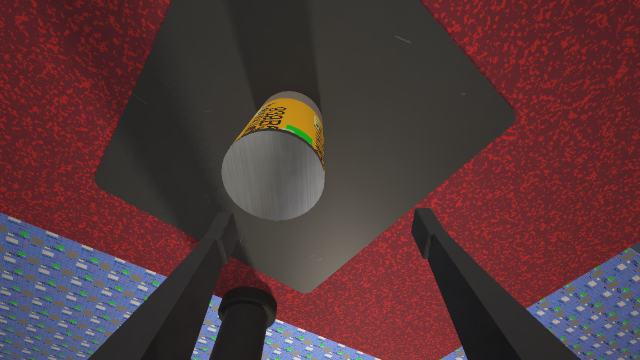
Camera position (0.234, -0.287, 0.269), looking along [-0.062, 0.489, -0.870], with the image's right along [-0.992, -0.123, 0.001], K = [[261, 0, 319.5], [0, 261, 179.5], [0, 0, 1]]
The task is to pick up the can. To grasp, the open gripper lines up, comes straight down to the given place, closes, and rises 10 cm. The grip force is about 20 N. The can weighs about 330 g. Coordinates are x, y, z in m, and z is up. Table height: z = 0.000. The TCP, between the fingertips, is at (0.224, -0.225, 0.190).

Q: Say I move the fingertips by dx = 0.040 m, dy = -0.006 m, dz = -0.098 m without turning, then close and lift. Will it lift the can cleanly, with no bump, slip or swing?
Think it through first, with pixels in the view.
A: Open fingertips: (216, 120) and (314, 117)
Their height above the table: 0.093 m
Way in: clear.
The fingers overlap it by 0.029 m from their tips.
They meet a corner or a slope.
That's too steep for friction to hold.
Answer: No.

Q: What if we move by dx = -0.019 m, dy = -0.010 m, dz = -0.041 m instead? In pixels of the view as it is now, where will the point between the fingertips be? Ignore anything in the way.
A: (362, 158)

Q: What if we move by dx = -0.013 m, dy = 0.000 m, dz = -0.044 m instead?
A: (346, 172)

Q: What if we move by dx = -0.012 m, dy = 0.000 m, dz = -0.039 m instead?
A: (346, 176)

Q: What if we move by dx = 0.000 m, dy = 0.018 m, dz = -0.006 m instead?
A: (318, 246)
